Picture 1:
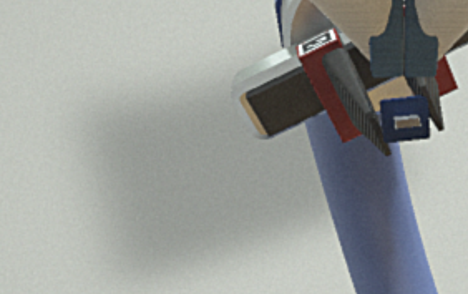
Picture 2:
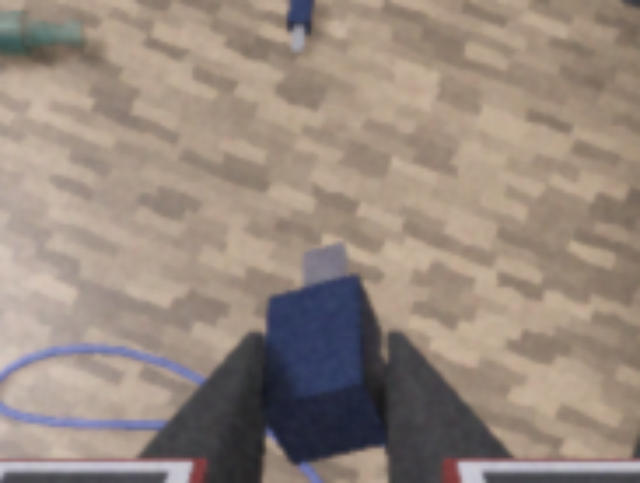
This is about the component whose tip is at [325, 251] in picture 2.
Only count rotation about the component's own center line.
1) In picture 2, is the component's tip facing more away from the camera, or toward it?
Away
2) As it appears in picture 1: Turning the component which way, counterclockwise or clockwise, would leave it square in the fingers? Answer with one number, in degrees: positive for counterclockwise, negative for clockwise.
19
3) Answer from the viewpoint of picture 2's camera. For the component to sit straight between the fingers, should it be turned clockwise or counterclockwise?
Clockwise
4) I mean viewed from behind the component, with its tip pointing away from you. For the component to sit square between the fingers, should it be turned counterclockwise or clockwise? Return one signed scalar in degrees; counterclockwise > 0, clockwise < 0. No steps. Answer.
-19
